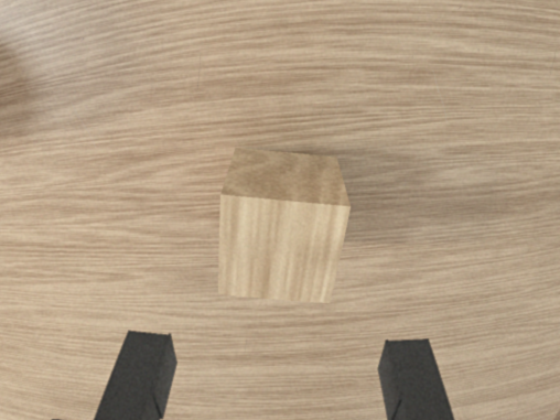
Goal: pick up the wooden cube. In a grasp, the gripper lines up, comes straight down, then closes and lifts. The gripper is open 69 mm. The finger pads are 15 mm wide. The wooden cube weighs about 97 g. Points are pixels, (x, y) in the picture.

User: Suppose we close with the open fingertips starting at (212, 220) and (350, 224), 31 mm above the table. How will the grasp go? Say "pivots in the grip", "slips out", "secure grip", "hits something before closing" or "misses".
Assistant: secure grip
